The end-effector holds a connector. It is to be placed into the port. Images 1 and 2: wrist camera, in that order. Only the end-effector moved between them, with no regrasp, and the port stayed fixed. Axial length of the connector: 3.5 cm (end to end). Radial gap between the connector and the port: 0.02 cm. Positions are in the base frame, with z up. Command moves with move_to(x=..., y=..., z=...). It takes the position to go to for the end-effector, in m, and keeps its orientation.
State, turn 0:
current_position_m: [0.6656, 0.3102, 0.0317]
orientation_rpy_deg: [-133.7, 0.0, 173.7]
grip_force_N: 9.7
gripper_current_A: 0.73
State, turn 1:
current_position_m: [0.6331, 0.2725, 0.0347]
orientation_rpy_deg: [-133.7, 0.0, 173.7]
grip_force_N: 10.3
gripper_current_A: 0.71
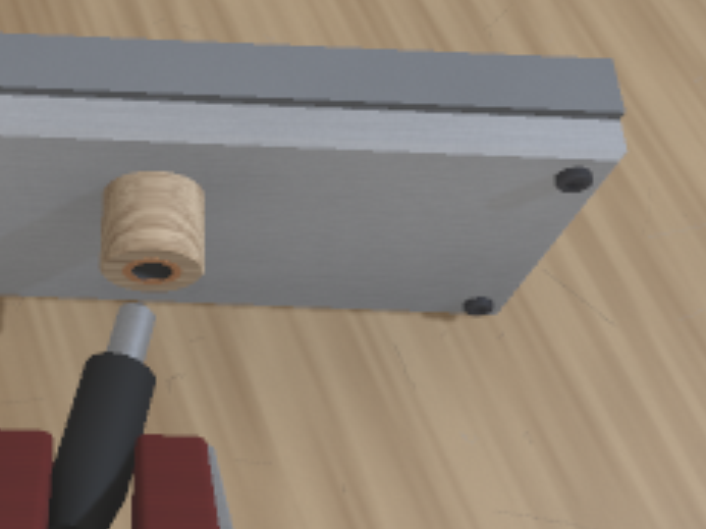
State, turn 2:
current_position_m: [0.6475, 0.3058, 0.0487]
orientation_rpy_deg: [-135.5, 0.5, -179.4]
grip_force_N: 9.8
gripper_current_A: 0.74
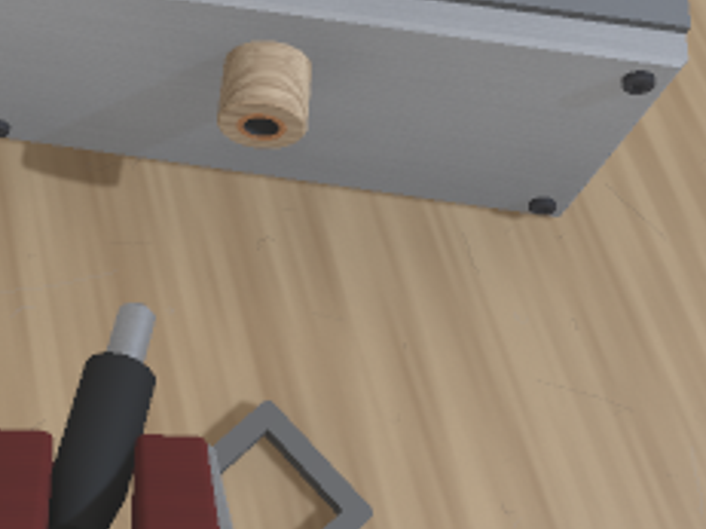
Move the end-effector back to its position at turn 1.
move_to(x=0.6331, y=0.2725, z=0.0347)

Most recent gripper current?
0.74 A
